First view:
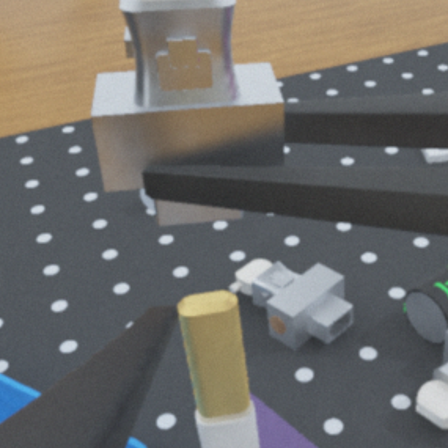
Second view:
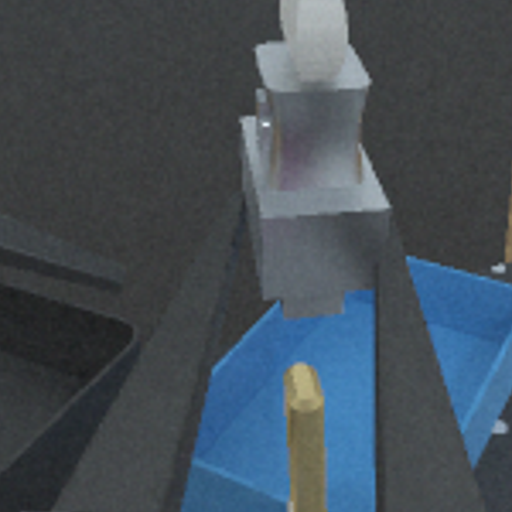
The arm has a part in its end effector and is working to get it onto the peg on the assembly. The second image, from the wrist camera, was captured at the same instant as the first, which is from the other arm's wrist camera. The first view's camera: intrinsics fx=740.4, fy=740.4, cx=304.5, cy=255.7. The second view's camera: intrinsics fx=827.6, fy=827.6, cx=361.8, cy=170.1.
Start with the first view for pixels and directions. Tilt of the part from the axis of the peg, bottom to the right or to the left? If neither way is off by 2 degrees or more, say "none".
Left
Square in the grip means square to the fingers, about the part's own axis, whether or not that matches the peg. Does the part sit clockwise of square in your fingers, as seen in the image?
No
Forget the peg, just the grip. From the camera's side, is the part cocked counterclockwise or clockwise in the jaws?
counterclockwise
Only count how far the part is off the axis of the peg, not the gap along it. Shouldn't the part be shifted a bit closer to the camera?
Yes
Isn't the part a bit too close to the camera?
No
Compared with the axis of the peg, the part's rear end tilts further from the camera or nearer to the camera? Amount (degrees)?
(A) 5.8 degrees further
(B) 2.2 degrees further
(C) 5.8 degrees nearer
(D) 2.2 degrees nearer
B
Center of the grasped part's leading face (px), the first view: (199, 209)
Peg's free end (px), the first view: (206, 298)
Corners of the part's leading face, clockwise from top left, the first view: (156, 200), (238, 192), (243, 219), (156, 227)
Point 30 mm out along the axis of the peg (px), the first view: (191, 209)
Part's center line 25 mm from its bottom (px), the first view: (190, 119)
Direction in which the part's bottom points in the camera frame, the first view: [0.00, 0.81, 0.58]
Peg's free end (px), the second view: (303, 380)
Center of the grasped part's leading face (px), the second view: (306, 287)
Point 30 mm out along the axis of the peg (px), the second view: (298, 278)
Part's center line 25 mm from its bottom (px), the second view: (308, 192)
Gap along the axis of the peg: 28.8 mm
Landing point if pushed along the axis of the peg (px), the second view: (309, 384)
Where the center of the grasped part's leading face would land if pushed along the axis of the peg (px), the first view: (212, 294)
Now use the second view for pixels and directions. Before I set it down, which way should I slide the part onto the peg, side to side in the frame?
Left
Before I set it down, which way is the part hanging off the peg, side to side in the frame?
Right
